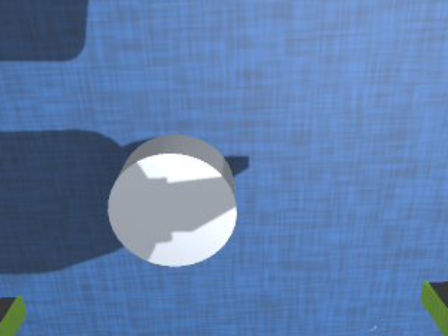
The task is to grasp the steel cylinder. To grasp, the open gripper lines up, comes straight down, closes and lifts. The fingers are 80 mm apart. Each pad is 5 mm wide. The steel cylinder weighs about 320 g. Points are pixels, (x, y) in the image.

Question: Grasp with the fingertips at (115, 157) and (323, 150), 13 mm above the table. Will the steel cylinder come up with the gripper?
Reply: No
